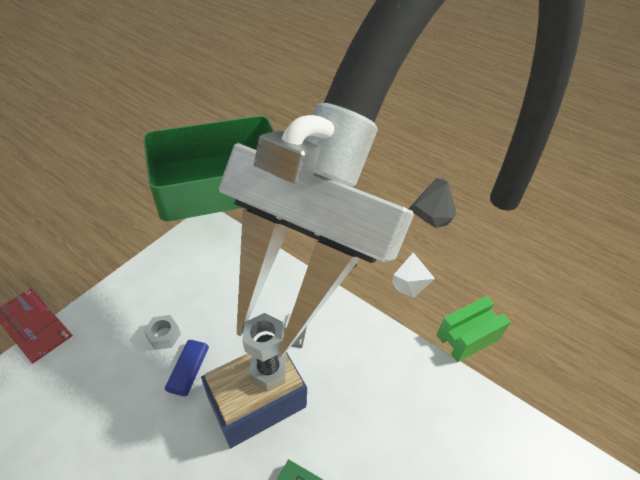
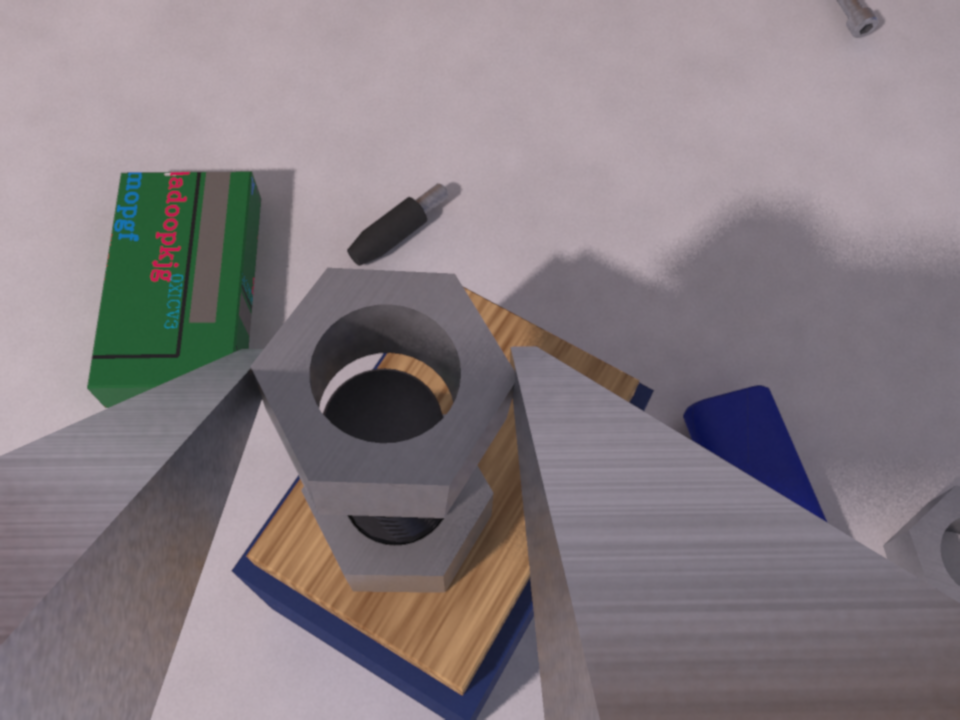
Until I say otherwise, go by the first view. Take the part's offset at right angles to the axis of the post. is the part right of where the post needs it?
no
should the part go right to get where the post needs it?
yes
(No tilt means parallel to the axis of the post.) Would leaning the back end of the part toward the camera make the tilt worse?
No
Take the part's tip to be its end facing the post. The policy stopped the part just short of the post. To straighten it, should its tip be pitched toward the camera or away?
Its tip should be pitched away from the camera.
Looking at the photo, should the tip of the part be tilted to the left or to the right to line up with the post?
To the left.
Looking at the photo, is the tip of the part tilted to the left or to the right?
To the right.
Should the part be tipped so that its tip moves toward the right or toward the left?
Its tip should move toward the left.
